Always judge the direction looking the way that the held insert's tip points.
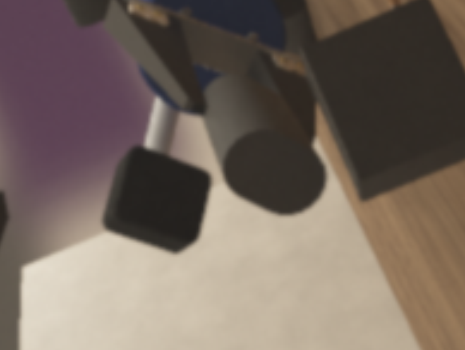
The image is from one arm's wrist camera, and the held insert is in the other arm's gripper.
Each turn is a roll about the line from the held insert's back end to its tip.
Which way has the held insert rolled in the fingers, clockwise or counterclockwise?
Counterclockwise
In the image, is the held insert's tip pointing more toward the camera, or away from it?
Toward
